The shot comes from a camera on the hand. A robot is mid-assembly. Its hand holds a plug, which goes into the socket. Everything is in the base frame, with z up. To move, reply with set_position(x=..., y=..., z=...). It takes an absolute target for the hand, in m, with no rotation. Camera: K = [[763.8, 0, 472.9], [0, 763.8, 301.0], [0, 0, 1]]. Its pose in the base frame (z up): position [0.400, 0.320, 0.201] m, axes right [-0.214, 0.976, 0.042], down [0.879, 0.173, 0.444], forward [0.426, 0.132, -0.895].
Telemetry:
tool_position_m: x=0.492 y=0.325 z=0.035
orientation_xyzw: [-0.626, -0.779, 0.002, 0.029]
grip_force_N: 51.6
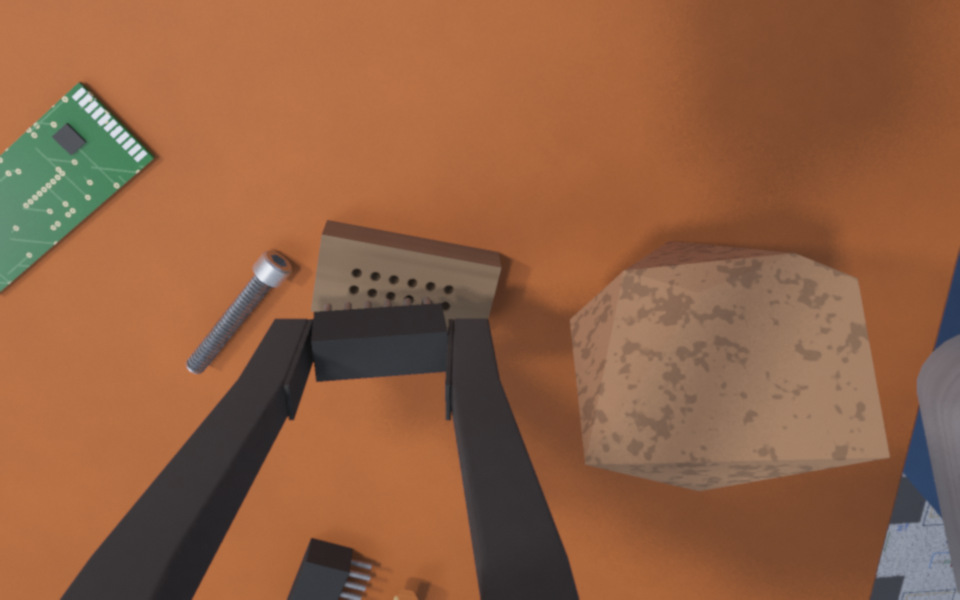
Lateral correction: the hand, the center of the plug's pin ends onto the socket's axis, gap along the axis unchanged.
set_position(x=0.490, y=0.330, z=0.035)
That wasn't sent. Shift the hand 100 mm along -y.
set_position(x=0.492, y=0.225, z=0.035)
